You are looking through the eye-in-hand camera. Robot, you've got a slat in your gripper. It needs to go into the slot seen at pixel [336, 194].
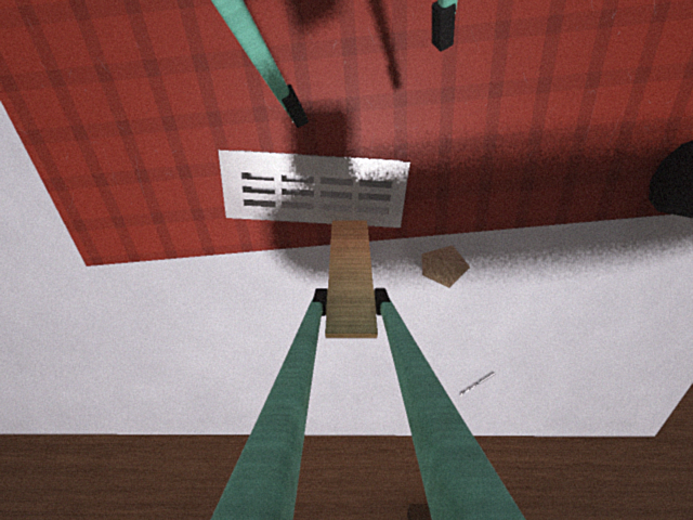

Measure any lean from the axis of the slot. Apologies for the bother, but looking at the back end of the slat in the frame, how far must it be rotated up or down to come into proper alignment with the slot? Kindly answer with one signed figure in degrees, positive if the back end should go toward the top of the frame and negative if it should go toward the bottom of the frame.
+21.2°

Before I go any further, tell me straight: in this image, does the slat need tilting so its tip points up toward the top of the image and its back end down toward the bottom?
No

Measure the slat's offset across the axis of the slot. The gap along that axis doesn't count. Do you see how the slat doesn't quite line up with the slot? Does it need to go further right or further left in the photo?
It needs to go further left.

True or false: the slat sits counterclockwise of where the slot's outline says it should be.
True.

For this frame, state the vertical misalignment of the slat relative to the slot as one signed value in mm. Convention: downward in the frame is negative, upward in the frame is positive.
-16.6 mm

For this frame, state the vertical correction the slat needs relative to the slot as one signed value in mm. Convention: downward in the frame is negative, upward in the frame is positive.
+16.6 mm

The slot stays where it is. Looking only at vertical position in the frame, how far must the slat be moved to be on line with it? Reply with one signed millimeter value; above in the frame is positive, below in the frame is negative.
+16.6 mm
